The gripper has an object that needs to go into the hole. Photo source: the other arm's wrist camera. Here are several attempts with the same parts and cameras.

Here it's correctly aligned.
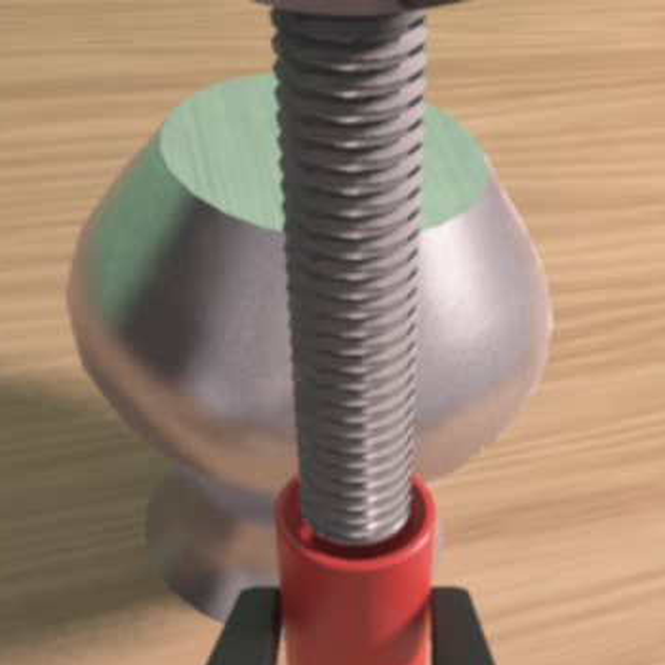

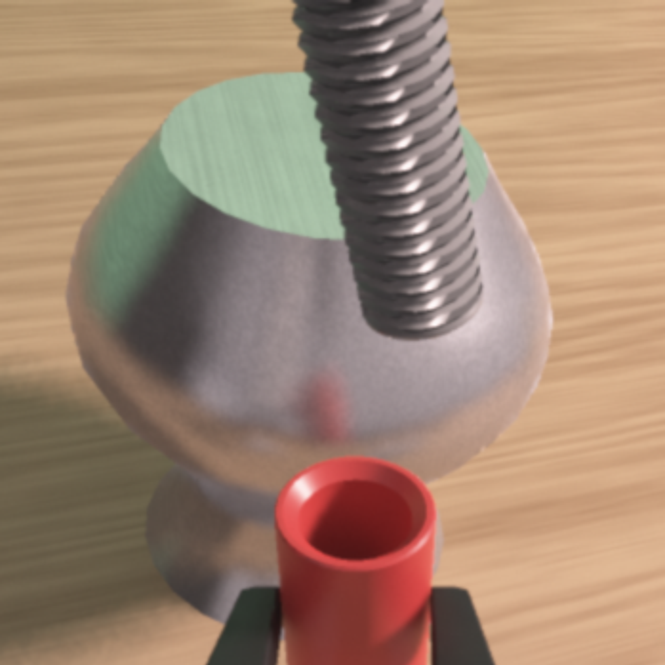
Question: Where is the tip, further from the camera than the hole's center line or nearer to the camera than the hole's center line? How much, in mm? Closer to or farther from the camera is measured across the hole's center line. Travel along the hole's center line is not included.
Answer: 5 mm further

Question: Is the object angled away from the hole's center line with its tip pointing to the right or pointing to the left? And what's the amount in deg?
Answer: 11.0 deg right

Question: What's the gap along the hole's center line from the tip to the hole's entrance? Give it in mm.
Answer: 31 mm

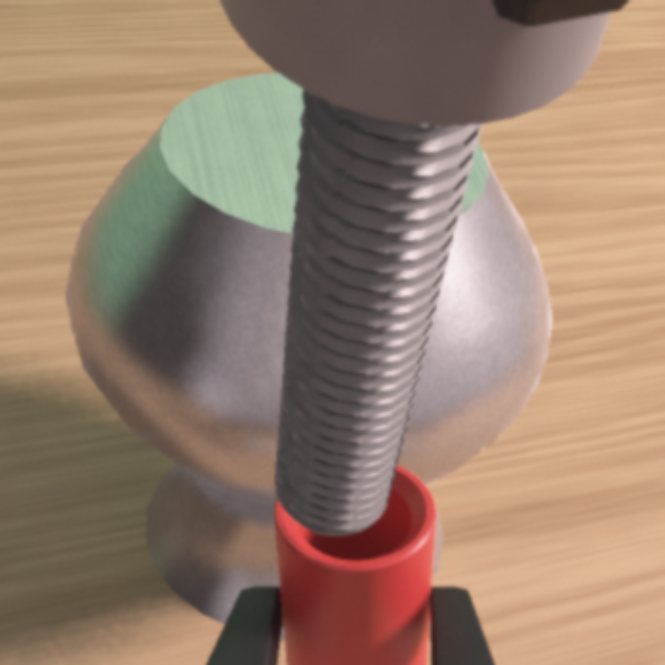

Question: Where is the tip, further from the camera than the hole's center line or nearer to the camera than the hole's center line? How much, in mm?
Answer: 4 mm nearer

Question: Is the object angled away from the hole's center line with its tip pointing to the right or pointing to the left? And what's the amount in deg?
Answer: 6.0 deg left

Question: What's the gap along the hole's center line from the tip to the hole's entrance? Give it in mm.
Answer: 8 mm

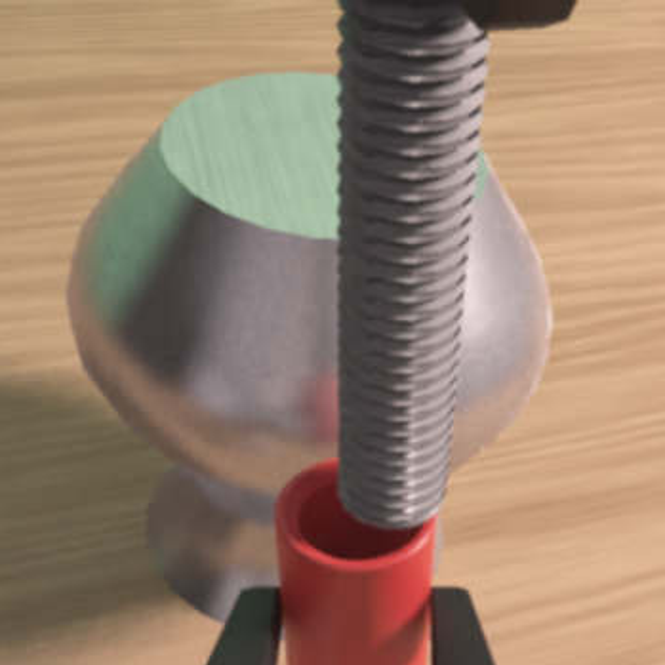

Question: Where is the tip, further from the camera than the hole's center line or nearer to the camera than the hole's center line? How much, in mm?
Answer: 3 mm further

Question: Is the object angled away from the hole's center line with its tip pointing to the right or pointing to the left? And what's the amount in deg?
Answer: 1.1 deg left

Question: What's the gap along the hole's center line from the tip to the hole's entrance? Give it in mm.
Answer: 1 mm

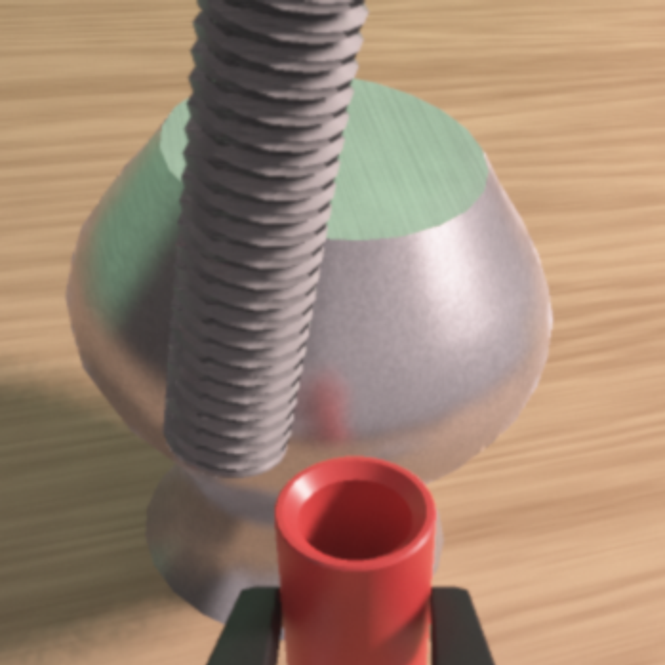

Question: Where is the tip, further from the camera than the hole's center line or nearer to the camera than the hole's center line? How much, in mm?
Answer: 6 mm nearer

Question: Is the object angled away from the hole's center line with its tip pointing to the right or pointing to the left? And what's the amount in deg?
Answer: 10.7 deg left

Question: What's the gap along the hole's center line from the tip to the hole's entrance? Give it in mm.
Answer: 19 mm

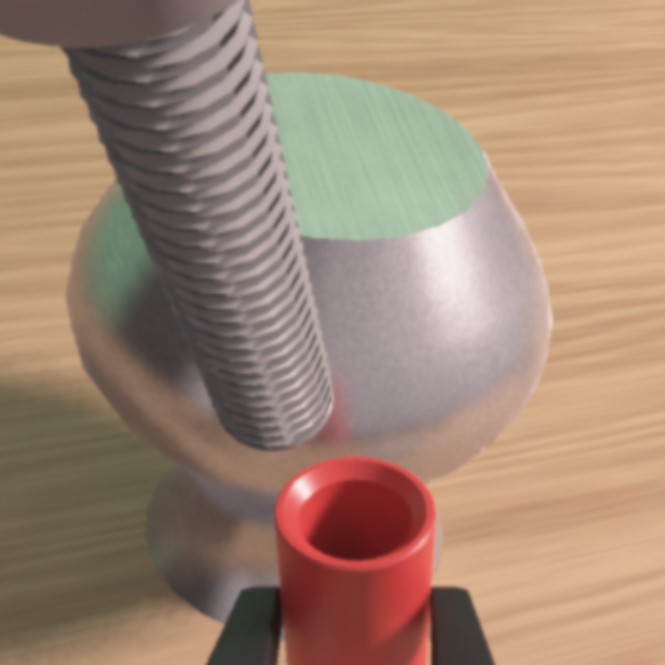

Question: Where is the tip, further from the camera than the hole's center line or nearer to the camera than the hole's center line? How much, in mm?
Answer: 3 mm further

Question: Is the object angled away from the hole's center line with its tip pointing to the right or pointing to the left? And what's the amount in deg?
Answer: 6.0 deg right

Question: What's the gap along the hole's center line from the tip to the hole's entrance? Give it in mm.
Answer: 17 mm

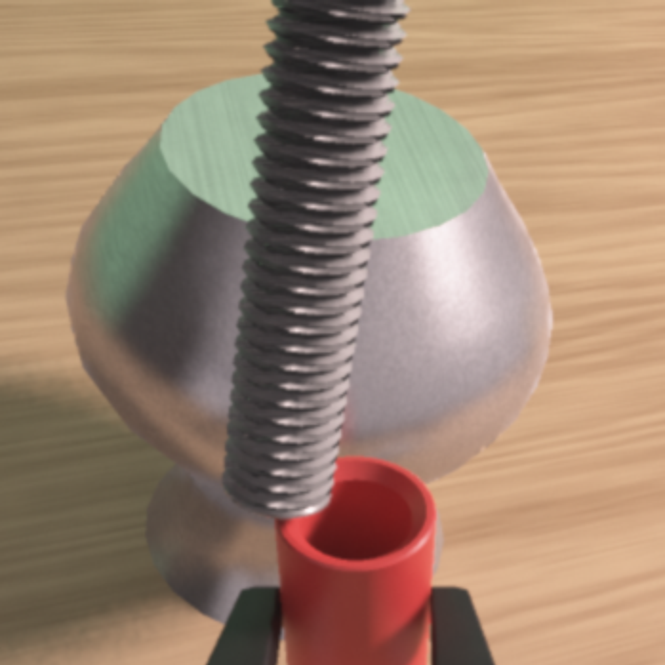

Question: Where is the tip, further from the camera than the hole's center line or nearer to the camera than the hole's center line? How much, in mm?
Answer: 2 mm further

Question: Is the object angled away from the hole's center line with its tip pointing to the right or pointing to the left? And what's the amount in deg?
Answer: 9.7 deg left

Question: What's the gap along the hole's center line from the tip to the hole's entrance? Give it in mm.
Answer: 2 mm

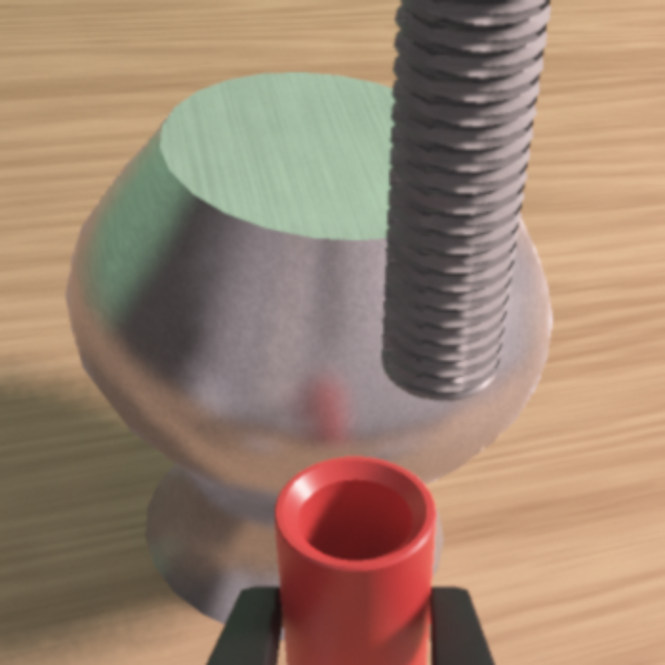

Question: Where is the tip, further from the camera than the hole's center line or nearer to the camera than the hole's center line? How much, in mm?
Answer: 6 mm further

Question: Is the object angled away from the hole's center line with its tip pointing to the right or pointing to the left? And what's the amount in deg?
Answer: 1.4 deg left

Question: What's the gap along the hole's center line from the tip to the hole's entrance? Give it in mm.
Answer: 22 mm
